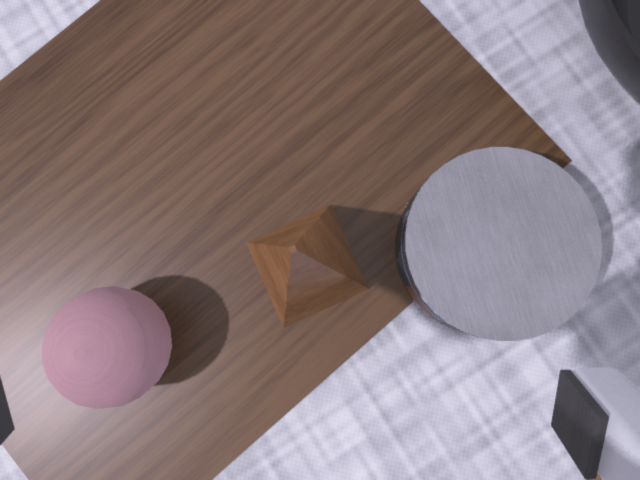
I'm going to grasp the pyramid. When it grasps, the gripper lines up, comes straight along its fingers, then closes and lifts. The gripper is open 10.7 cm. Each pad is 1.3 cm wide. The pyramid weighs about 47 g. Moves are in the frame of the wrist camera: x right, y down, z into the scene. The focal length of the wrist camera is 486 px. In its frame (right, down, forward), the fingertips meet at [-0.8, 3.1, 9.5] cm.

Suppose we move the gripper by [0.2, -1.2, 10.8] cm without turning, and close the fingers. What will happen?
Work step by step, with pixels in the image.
Open fingertips: [178, 287] and [433, 284]
Their height above the table: 4.2 cm
Way in: clear.
The fingers overlap it by 1.7 cm from their tips.
Width at the pads: 2.9 cm
Once gripped, the pads press on it about 20° from head-on.
Weight: about 47 g
Center of mass: [304, 262]
The pads can hold that.
Answer: It's held firmly, and lifts cleanly.
